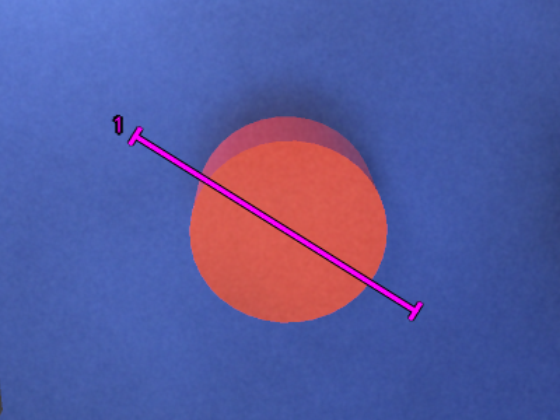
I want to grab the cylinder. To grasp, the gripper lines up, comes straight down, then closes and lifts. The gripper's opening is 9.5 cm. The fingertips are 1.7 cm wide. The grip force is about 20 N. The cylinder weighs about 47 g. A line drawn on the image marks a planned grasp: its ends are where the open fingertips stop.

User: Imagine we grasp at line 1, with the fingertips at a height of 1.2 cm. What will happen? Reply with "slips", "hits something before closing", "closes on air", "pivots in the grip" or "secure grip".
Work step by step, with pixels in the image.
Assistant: Open fingertips: (135, 136) and (415, 311)
Way in: clear.
The fingers overlap it by 1.2 cm from their tips.
Width at the pads: 5.1 cm
Once gripped, the pads press on it head-on.
Weight: about 47 g
Center of mass: (286, 217), 0.3 cm horizontally from the middle of where it's gripped
The pads can hold that.
Answer: secure grip
